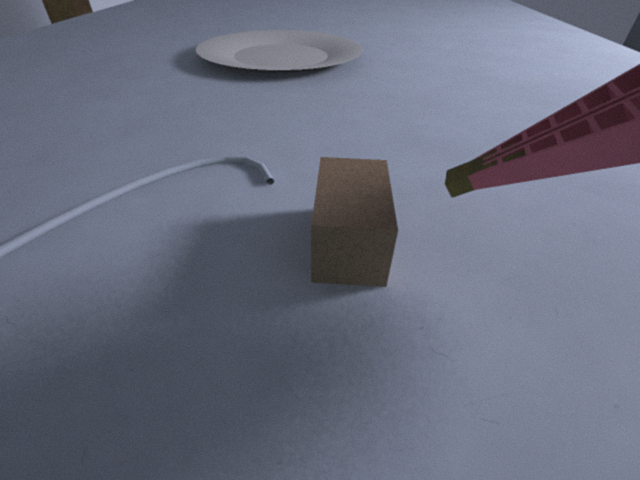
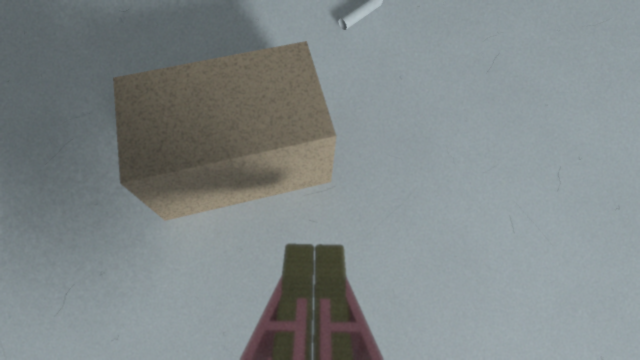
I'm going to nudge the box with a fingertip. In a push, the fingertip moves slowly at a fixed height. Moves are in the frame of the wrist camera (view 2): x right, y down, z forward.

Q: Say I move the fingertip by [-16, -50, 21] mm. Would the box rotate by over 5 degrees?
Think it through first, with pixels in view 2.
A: The push goes from [314, 257] to [268, 99].
In view 2, it goes mostly up.
The center of mass is at [232, 134]. Projected to the push's height, it's at [224, 113].
The push's line passes right of the center of mass.
Pushing up, right of the center of mass, turns it counterclockwise.
Answer: Yes.
